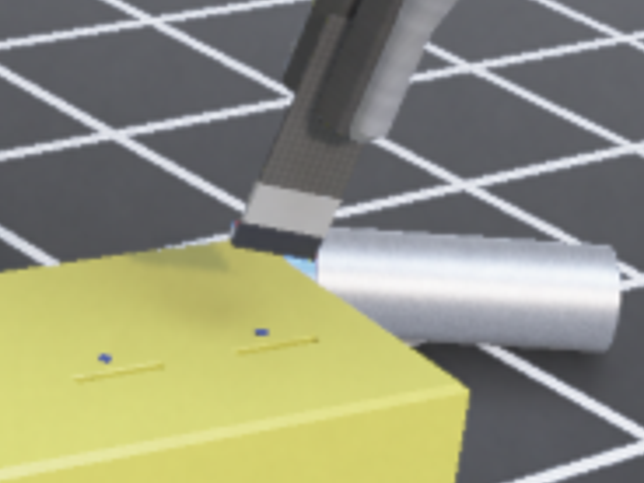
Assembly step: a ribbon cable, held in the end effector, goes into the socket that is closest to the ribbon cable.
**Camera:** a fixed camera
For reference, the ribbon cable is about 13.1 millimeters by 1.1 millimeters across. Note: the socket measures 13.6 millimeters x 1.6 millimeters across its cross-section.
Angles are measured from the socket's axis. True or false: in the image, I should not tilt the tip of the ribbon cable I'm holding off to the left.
True

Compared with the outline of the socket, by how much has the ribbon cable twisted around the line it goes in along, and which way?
Clockwise, 11°.

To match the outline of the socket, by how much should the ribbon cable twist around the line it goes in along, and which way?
Anticlockwise, 11°.

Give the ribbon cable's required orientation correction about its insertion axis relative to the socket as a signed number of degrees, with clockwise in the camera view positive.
-11°

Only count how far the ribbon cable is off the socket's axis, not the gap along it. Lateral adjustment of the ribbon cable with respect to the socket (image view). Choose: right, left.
Right

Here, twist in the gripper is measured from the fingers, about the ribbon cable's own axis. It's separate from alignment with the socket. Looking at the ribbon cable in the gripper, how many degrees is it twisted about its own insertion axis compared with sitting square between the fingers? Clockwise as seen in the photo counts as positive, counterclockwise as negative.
13°
